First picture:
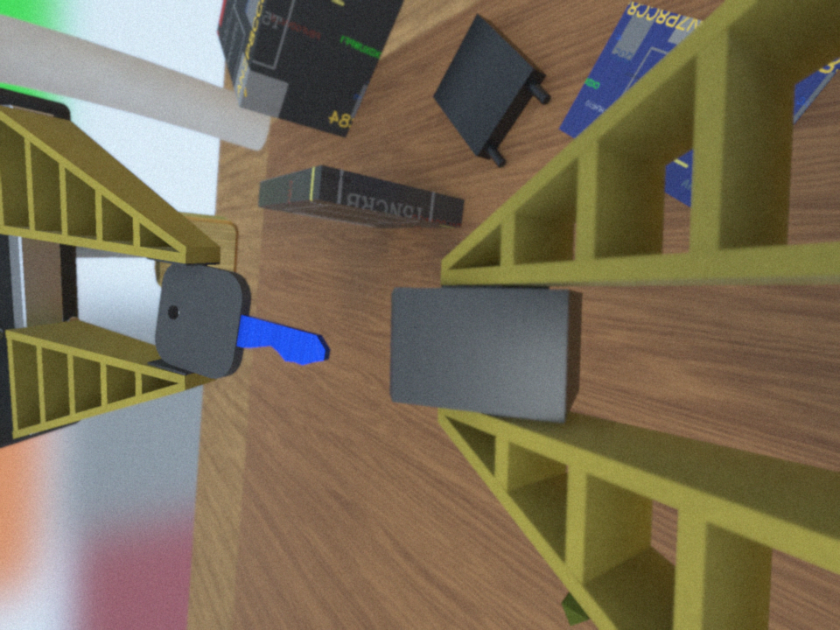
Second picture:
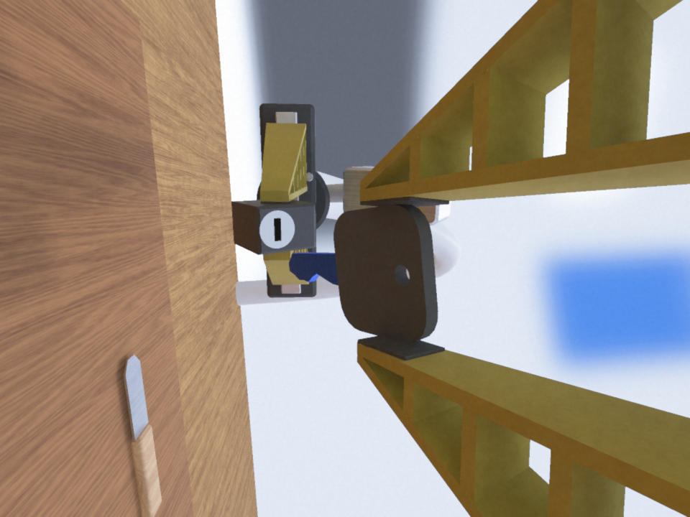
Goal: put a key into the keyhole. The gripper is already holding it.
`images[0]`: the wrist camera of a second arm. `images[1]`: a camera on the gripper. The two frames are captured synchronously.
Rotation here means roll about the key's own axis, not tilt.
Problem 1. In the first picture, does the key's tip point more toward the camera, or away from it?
Toward

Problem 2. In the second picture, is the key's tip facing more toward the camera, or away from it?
Away
